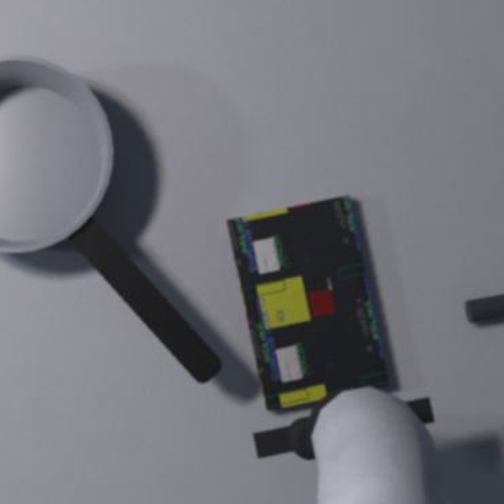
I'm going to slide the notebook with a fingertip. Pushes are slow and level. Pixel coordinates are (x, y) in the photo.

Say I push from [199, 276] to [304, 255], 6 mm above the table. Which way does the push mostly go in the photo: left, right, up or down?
right

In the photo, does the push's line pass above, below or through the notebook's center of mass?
Above it

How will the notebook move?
It slides, and turns clockwise by about 30° (seen from above).
